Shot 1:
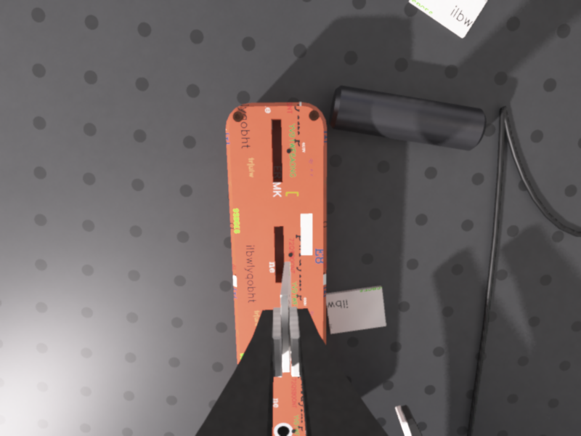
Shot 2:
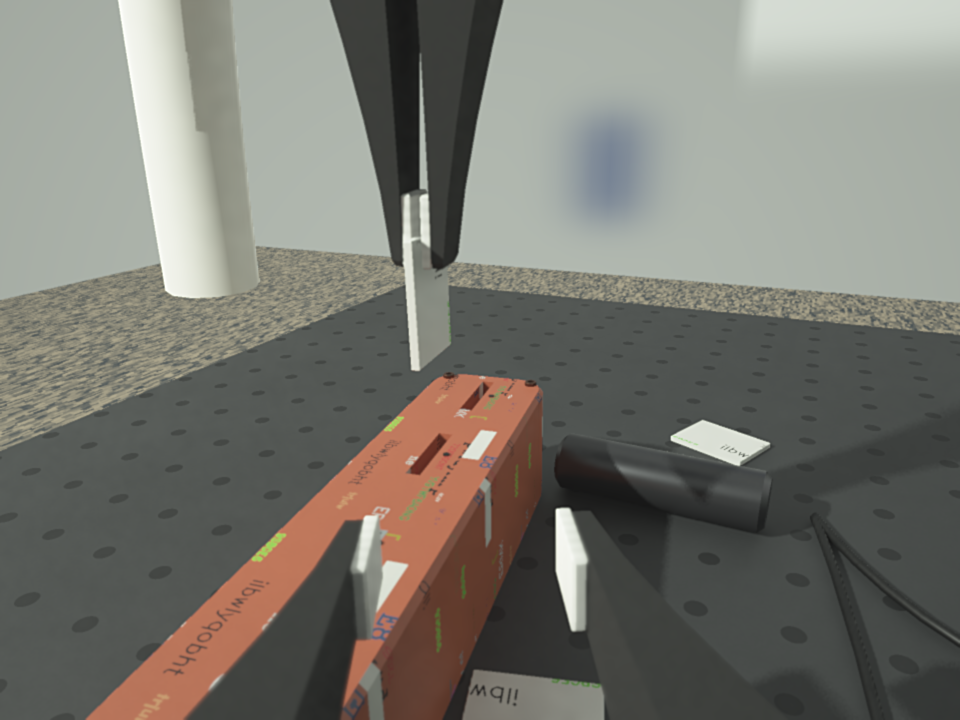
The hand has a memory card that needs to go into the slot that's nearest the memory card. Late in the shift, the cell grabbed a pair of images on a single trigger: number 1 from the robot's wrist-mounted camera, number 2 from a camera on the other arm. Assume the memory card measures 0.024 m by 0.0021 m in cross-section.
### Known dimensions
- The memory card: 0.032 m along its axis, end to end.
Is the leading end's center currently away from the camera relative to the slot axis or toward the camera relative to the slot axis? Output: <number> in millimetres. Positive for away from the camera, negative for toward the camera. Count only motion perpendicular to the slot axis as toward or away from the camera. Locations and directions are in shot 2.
-6.0

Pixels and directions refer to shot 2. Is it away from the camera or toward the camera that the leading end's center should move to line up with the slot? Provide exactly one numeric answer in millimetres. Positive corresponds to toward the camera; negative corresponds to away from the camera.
-6.0

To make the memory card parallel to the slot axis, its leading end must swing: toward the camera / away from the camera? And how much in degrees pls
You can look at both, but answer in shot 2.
away, 2 degrees

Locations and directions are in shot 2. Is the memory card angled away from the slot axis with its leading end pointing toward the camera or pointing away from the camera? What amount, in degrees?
toward, 2 degrees

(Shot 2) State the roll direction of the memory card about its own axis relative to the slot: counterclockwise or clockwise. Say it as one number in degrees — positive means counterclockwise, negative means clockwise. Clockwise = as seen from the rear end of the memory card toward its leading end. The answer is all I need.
1

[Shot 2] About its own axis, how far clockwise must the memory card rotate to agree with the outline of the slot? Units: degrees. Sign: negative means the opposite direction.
1
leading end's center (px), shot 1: (288, 293)
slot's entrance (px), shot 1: (279, 255)
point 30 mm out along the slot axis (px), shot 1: (277, 279)
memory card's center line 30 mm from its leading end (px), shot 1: (285, 331)
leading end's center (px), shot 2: (432, 356)
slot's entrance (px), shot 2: (430, 452)
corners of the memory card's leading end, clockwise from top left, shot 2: (411, 370), (444, 344), (451, 344), (419, 371)
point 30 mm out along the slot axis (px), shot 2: (425, 354)
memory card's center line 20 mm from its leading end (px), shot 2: (428, 282)
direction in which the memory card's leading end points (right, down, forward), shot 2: [0.04, 0.95, 0.30]
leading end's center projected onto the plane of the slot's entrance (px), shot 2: (436, 462)
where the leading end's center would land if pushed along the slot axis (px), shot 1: (288, 265)

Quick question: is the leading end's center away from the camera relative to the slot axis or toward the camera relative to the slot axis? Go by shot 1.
away

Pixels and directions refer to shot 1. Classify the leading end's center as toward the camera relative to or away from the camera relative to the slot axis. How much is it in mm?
away, 4.7 mm
